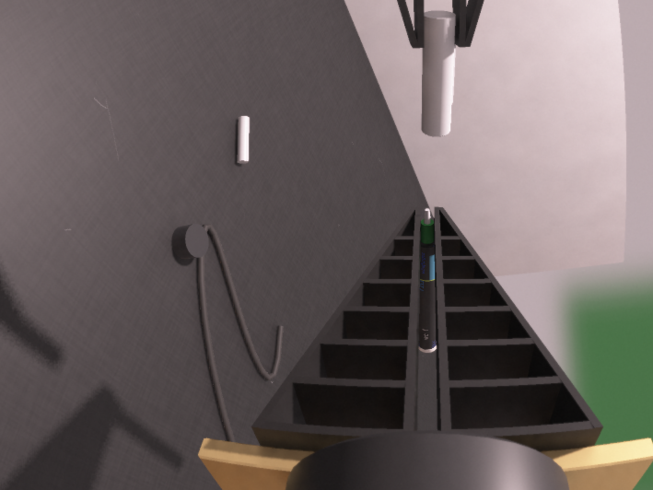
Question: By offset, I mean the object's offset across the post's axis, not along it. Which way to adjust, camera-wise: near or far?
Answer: Near.
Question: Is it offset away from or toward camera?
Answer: Away
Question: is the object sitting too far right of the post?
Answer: yes
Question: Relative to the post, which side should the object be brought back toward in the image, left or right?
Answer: Left
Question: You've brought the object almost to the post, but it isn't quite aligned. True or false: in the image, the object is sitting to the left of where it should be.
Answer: False
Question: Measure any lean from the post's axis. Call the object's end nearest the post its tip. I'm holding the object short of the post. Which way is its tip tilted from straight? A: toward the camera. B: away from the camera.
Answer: B
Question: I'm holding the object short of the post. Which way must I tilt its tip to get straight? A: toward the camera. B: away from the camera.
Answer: A
